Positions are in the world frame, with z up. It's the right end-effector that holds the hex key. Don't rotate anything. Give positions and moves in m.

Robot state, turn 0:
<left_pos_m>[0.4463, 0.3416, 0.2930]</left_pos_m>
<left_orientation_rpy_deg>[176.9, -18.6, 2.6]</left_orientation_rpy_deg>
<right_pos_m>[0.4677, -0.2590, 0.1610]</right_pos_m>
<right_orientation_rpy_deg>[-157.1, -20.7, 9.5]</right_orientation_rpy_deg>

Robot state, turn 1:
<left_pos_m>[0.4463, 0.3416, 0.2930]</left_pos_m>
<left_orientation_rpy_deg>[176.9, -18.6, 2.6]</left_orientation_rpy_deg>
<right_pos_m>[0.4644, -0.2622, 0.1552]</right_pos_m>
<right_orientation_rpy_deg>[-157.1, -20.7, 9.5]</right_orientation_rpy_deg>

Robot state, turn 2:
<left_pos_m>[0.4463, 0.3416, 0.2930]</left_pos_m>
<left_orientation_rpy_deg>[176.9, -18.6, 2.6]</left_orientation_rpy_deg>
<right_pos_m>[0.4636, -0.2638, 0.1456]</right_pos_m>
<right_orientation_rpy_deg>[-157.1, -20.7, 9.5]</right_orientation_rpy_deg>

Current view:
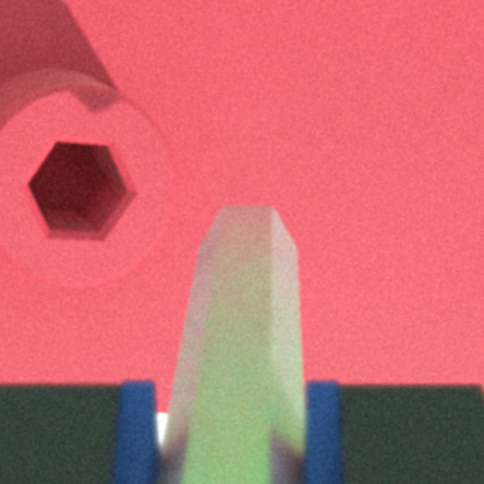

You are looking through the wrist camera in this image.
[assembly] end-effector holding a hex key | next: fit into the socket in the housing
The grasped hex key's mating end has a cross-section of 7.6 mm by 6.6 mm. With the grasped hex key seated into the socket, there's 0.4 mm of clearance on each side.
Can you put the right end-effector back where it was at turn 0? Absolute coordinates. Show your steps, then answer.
Now at [0.4636, -0.2638, 0.1456]
Move by [0.0041, 0.0048, 0.0154]
x: 0.4636 + 0.0041 = 0.4677
y: -0.2638 + 0.0048 = -0.2590
z: 0.1456 + 0.0154 = 0.1610
Answer: [0.4677, -0.2590, 0.1610]
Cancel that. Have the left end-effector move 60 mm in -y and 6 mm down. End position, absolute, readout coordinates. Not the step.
[0.4463, 0.2816, 0.2870]
